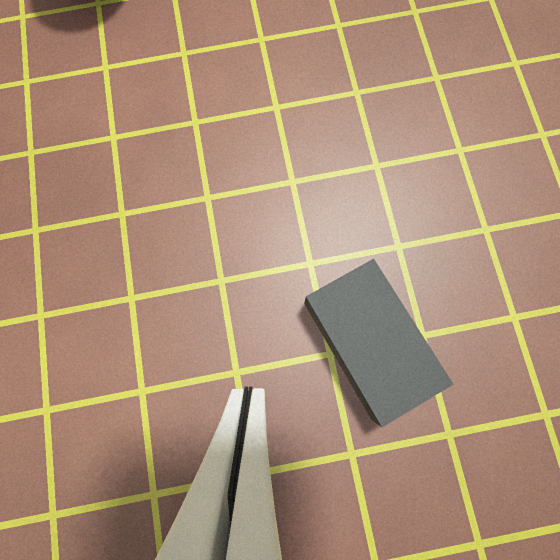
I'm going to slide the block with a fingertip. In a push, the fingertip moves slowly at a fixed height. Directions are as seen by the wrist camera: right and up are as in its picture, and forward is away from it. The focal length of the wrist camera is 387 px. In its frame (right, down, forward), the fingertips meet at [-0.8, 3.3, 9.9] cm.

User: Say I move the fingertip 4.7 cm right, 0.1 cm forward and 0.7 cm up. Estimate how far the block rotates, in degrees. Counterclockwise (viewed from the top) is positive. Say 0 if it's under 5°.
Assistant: 50

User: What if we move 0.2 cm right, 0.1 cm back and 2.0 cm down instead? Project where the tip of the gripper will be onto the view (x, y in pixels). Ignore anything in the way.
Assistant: [258, 490]

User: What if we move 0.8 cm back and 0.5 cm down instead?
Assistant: [245, 440]
